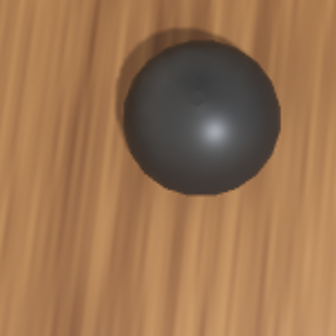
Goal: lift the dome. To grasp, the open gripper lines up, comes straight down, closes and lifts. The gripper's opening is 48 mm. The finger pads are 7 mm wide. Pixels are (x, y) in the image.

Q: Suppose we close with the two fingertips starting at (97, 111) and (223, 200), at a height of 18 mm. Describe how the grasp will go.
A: It slips out as the fingers close.
